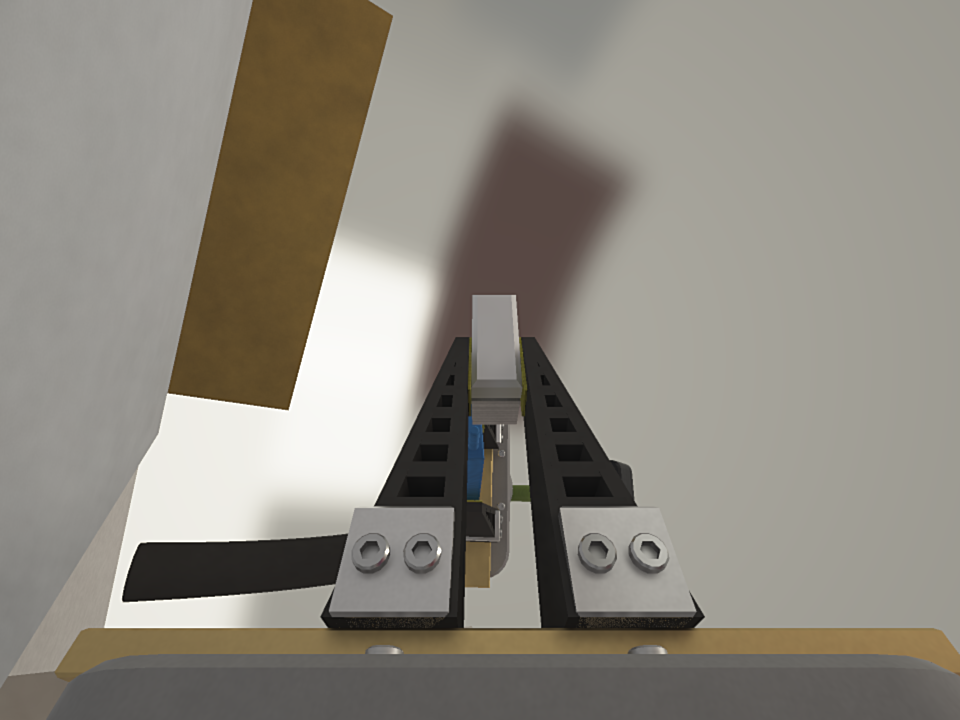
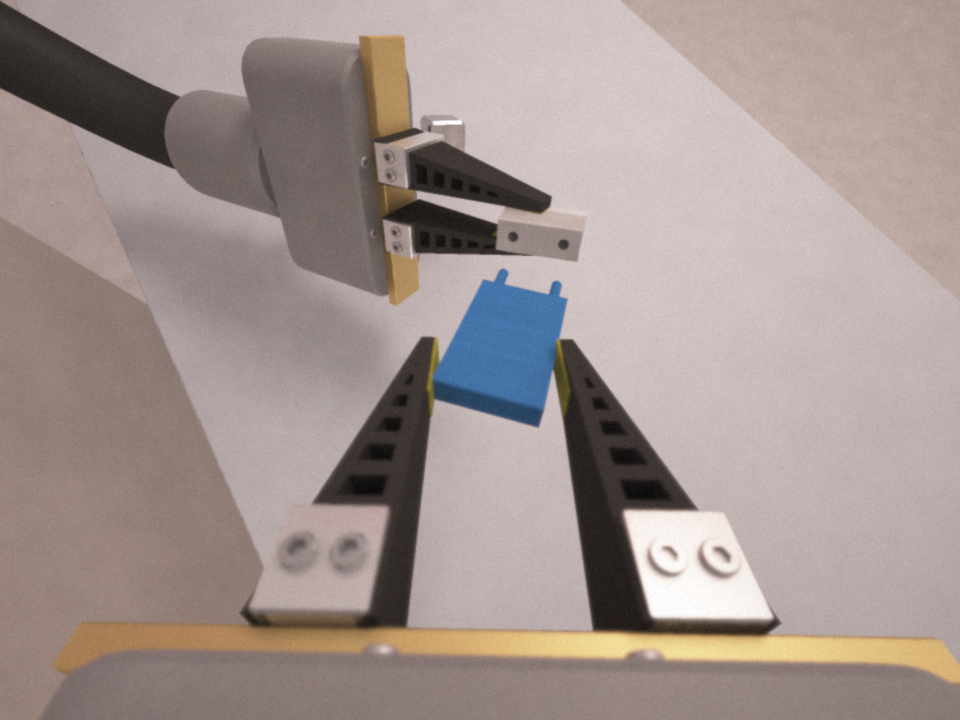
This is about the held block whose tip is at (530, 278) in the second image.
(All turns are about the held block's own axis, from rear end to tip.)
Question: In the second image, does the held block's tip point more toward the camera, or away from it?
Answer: away
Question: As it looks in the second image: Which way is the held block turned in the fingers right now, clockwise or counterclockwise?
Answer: clockwise
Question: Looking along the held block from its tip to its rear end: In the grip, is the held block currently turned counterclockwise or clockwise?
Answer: counterclockwise
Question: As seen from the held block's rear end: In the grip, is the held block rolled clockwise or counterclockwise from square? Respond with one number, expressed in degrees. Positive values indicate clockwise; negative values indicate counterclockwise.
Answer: +5
